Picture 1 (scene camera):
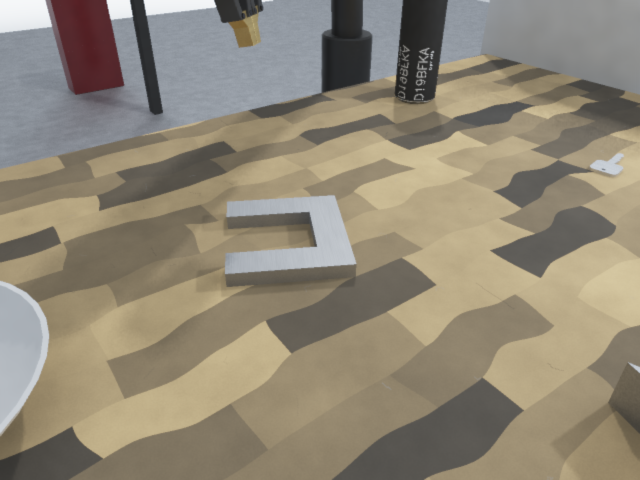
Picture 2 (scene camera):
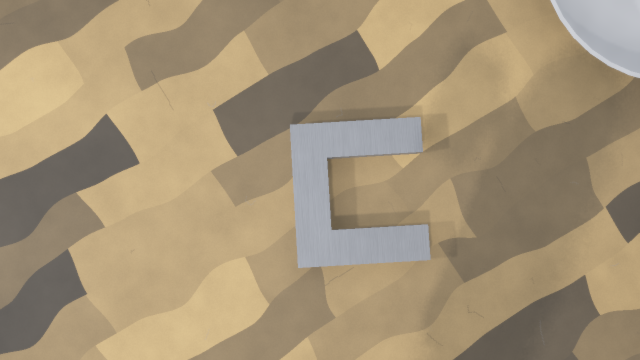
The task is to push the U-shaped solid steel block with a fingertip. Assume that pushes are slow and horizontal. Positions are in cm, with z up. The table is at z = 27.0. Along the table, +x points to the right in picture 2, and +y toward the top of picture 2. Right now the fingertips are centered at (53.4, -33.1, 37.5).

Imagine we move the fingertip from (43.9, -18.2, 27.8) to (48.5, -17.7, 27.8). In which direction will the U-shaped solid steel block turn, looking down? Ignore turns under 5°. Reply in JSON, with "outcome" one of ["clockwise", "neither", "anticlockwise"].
{"outcome": "anticlockwise"}
